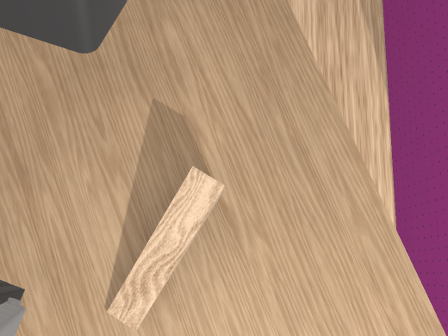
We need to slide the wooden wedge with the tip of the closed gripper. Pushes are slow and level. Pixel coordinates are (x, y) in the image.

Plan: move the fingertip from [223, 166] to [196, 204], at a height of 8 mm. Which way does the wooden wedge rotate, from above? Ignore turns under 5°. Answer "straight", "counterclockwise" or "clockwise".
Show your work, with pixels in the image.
In the image, it goes mostly down.
The center of mass is at [176, 231].
The push's line passes through the center of mass.
Pushing down, through the center of mass, slides it with almost no turn.
Answer: straight
